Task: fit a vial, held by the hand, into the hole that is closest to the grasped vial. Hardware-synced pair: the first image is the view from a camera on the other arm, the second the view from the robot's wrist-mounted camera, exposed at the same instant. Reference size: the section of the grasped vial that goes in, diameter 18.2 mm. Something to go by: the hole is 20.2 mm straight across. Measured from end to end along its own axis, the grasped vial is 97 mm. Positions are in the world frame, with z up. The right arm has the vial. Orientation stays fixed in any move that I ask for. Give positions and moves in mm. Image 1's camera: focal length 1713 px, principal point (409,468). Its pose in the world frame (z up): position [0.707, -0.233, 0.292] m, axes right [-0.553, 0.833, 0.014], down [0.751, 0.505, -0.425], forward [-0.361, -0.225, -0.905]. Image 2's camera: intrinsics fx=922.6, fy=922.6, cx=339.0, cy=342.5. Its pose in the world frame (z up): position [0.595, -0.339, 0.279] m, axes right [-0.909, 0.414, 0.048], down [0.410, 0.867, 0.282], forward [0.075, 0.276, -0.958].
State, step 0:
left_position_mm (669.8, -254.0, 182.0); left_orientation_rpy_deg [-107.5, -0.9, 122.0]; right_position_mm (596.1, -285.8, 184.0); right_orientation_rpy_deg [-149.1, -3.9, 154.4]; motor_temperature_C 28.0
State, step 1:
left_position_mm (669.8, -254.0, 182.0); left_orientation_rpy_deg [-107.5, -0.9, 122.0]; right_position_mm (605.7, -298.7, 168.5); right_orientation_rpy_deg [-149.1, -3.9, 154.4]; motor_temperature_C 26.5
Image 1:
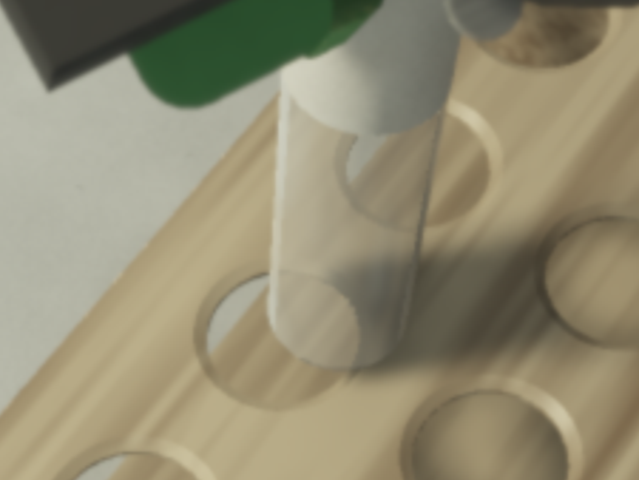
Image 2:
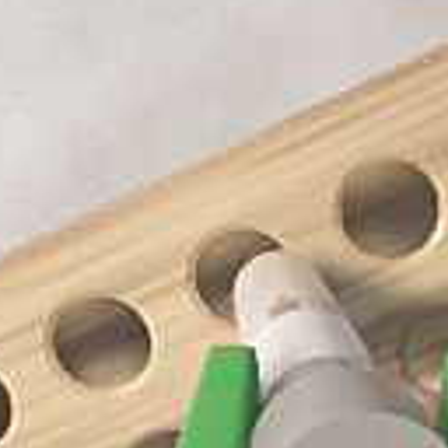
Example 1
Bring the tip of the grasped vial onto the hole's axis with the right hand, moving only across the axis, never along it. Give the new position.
(610.8, -304.1, 168.5)
